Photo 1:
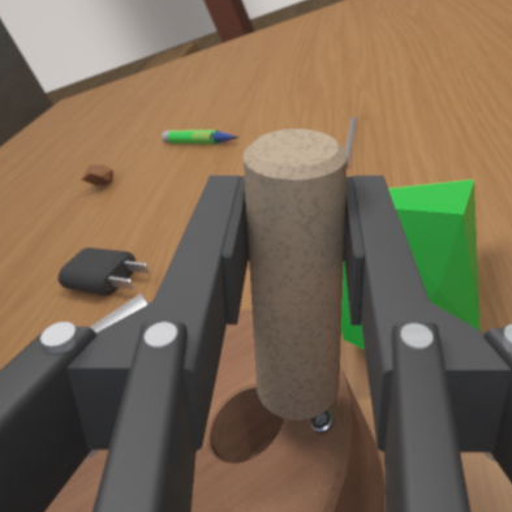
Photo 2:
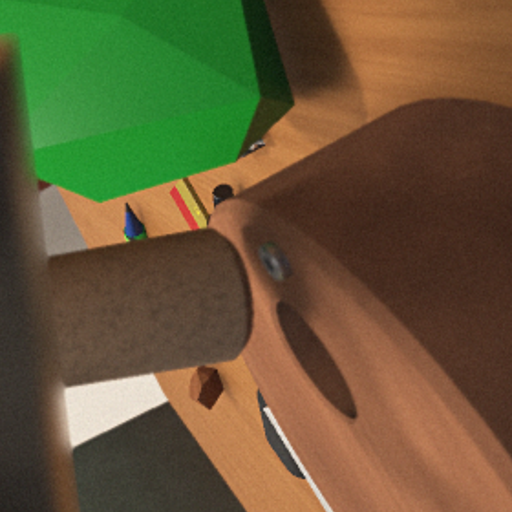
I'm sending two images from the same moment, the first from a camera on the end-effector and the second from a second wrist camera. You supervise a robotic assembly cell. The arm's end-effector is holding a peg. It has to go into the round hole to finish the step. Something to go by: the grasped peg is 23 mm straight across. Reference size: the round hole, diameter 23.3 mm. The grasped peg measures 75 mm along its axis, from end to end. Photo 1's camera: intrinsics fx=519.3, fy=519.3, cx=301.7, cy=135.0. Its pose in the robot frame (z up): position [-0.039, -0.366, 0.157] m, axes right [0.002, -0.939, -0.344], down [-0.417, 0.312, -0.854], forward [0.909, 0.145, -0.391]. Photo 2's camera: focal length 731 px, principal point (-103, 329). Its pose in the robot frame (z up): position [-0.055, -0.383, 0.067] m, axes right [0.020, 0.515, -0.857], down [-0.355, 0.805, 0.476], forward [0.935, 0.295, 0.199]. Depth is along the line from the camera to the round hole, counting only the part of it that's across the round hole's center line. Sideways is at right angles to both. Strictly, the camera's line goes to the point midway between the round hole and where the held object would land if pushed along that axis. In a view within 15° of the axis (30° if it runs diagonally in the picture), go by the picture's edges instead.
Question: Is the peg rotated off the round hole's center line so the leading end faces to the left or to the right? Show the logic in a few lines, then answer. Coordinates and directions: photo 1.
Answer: Leading end at (298, 387)
50 mm back along its center line: (296, 239)
If it were straight, that would be at (226, 250)
The difference has a component of 63.4 px to the right
At about 4.18 px/mm, that's 63.4 / 4.18 = 15.2 mm
Its back end leans asin(15.2 / 50) = 18° that way, so its leading end points to the left
Answer: Left
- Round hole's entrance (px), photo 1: (245, 420)
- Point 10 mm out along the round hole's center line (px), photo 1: (232, 398)
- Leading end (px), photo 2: (229, 292)
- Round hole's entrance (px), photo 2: (310, 360)
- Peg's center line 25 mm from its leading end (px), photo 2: (81, 317)
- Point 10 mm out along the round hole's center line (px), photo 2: (256, 386)
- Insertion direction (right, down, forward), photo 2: [0.86, -0.48, -0.20]
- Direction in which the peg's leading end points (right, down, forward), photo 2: [0.98, -0.17, -0.09]
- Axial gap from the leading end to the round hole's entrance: 7.3 mm
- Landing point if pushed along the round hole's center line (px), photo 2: (270, 271)
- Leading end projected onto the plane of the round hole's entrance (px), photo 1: (306, 404)
